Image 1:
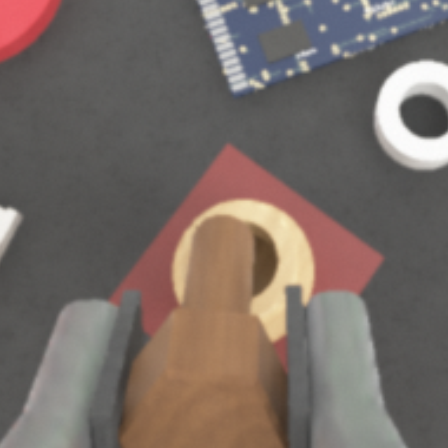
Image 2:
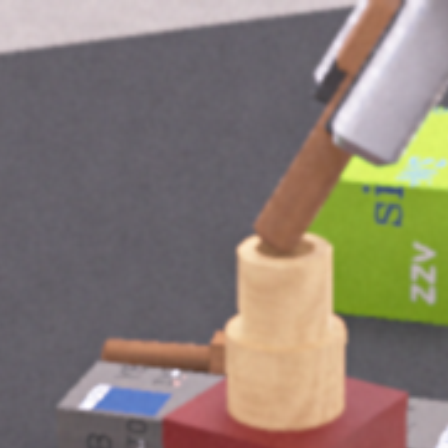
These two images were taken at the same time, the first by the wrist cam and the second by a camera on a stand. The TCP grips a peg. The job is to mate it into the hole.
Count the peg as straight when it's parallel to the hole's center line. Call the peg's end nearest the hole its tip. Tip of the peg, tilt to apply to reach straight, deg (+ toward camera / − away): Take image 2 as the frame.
-3.0°

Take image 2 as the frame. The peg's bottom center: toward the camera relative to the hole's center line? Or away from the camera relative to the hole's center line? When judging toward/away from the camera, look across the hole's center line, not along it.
toward

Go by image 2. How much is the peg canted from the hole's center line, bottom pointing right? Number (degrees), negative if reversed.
-32.0

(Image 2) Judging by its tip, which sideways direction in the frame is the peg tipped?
Left

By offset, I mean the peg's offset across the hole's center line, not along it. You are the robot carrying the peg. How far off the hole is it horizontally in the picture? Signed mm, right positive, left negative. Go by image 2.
-2.1 mm
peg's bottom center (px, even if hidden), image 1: (223, 239)
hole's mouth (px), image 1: (239, 259)
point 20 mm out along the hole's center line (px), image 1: (230, 237)
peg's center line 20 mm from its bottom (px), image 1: (214, 330)
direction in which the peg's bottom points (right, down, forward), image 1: [-0.02, -0.21, 0.98]
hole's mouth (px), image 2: (285, 247)
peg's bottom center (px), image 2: (270, 242)
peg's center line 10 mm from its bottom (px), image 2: (307, 185)
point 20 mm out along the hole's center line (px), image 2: (284, 114)
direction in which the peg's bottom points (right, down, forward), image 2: [-0.50, 0.76, 0.41]
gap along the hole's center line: 1.5 mm
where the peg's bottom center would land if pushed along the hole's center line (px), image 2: (270, 252)
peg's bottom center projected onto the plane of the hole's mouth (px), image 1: (223, 240)

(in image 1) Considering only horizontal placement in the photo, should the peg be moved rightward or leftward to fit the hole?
It should be moved rightward.

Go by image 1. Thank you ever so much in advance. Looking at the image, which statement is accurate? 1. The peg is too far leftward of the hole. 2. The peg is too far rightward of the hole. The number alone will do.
1
